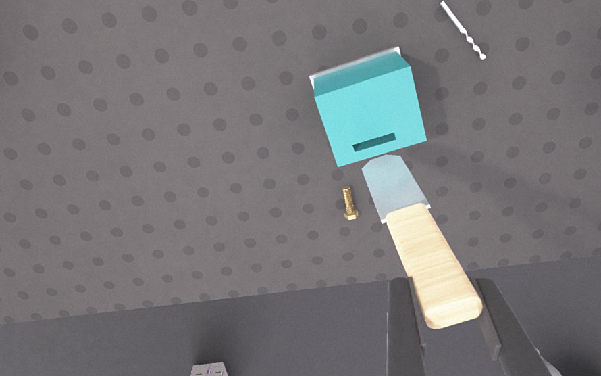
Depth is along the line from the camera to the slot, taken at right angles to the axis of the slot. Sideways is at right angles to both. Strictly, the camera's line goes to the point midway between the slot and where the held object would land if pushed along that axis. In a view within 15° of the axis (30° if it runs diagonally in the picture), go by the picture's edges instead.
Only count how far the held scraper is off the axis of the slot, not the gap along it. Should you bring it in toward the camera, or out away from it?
In toward the camera
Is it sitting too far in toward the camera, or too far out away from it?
Too far out away from it
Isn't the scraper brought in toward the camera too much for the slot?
No
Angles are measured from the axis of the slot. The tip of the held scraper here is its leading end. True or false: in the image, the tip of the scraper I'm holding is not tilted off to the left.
False
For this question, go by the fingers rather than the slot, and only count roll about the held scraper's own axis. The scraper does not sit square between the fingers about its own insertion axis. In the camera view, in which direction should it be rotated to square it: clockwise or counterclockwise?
Clockwise
